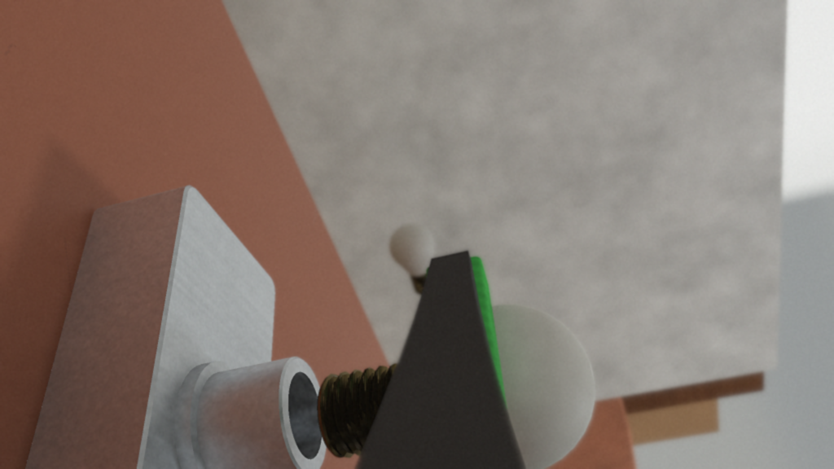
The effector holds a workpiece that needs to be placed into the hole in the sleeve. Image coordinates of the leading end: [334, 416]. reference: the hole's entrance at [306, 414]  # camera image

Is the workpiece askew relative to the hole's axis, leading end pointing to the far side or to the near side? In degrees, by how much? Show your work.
If it were straight, the workpiece would be seen about 71° from end-on
It's seen about 66° from end-on
Its back end leans 71 - 66 = 5° to the near side, so its leading end points to the far side
Final answer: far side, 5°

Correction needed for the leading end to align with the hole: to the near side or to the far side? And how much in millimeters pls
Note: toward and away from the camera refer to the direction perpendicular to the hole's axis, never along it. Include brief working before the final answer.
Leading end at [334, 416], hole at [306, 414]
Gap along the axis ≈ 6.4 mm
Pushed straight in, it lands at [298, 422]
Its miss has a component of 8.8 px to the near side
Scale that way ≈ 2.23 px/mm
Offset = 8.8 / 2.23 = 3.9 mm
Final answer: far side, 3.9 mm

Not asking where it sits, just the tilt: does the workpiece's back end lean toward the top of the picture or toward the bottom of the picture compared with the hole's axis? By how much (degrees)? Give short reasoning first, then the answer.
Leading end at [334, 416]
30 mm back along its center line: [510, 386]
If it were straight, that would be at [511, 383]
The difference has a component of 3.2 px toward the bottom of the picture
At about 6.55 px/mm, that's 3.2 / 6.55 = 0.5 mm
Its back end leans asin(0.5 / 30) = 1° that way, so its leading end points toward the top of the picture
Final answer: down, 1°

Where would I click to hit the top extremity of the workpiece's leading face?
[328, 375]

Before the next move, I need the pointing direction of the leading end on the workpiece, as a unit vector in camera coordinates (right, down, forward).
[-0.94, 0.22, 0.25]

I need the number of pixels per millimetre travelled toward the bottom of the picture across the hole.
5.9

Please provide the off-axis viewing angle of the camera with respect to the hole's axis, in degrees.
68°

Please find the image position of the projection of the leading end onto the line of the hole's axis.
[340, 408]
